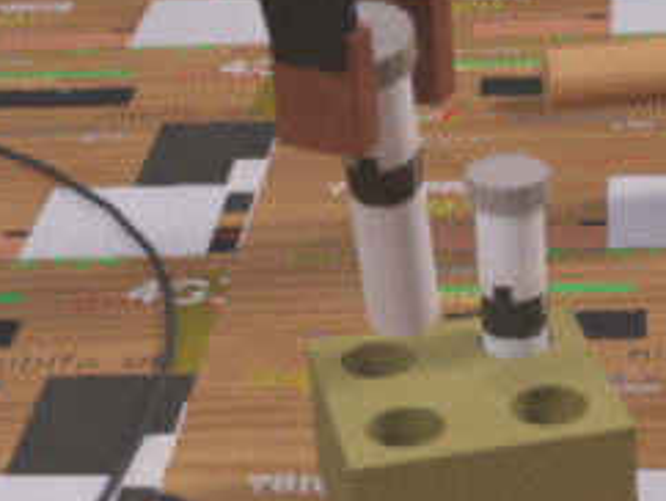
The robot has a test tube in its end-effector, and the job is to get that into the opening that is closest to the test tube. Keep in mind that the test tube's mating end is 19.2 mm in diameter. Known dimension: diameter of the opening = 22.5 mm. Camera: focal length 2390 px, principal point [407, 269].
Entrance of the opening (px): [405, 426]
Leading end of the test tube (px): [403, 313]
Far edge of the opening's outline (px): [403, 406]
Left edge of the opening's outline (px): [364, 429]
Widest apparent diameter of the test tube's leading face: 64 px
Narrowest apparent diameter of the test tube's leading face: 46 px
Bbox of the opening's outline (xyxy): [364, 406, 445, 447]
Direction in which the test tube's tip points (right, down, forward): [0.10, 0.71, 0.70]
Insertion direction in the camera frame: [0.06, 0.90, 0.44]
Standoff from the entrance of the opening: 35.1 mm
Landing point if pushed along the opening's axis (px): [411, 427]
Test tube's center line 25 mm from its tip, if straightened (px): [397, 229]
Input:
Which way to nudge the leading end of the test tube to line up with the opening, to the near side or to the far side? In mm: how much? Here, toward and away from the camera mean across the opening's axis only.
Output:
0.5 mm to the far side
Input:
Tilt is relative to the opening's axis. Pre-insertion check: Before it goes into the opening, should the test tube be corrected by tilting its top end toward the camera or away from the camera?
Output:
Its top end should be tilted 18° away from the camera.
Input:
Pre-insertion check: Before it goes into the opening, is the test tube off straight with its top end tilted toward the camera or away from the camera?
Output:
Its top end is tilted 18° toward the camera.
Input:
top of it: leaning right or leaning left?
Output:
left
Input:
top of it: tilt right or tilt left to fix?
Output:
right
